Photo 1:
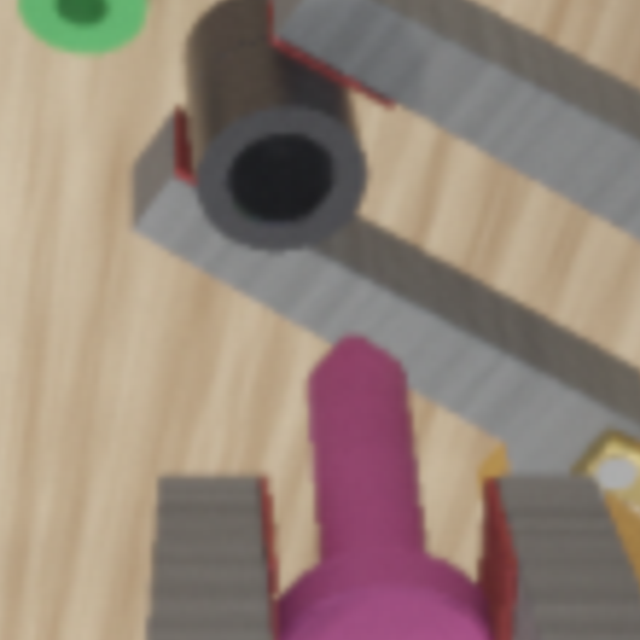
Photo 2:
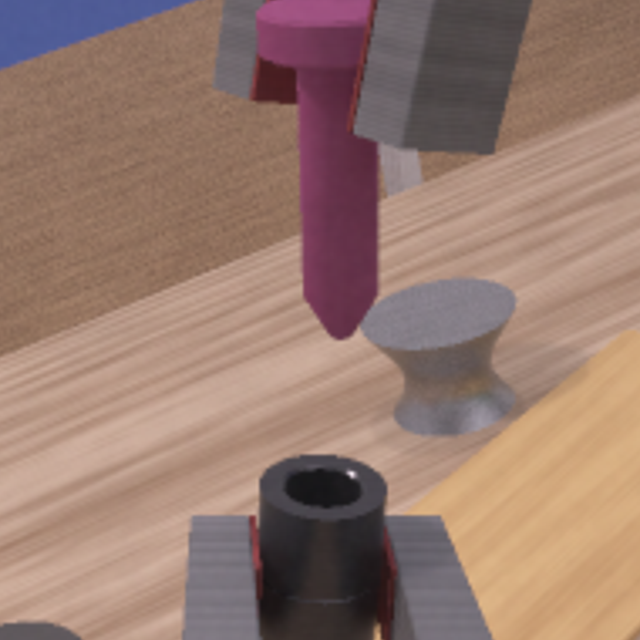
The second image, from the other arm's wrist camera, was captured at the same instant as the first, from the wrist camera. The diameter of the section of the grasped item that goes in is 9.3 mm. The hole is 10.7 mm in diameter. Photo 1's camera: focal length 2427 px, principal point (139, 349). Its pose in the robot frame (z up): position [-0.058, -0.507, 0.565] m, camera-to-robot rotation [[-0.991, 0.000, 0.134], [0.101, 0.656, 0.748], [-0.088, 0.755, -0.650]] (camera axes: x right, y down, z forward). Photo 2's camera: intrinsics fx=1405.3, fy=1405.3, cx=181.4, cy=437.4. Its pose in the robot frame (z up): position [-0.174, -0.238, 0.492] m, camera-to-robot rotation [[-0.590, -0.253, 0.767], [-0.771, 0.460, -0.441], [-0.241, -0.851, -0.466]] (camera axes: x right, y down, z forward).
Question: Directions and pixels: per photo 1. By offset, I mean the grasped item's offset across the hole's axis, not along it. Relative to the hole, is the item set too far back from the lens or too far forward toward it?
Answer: Too far back from the lens, 2.8 mm.
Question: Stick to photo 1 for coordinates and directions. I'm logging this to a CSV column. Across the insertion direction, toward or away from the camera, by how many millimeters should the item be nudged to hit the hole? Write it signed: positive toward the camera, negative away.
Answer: 2.8
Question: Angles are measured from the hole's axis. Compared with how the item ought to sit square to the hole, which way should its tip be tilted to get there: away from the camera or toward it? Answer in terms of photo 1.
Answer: Away from the camera
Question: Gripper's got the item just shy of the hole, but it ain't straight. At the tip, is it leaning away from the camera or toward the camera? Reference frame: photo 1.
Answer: Toward
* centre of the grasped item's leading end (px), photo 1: (353, 345)
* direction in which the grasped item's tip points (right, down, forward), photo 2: [0.07, 0.88, 0.47]
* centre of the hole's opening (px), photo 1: (282, 181)
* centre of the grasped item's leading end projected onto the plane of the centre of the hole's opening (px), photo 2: (331, 504)
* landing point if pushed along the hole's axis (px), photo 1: (324, 196)
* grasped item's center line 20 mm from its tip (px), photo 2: (339, 180)
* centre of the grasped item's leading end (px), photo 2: (341, 335)
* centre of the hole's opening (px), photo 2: (323, 485)
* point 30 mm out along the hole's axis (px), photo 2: (334, 281)
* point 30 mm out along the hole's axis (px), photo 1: (312, 364)
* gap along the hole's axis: 24.8 mm
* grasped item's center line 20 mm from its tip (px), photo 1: (367, 493)
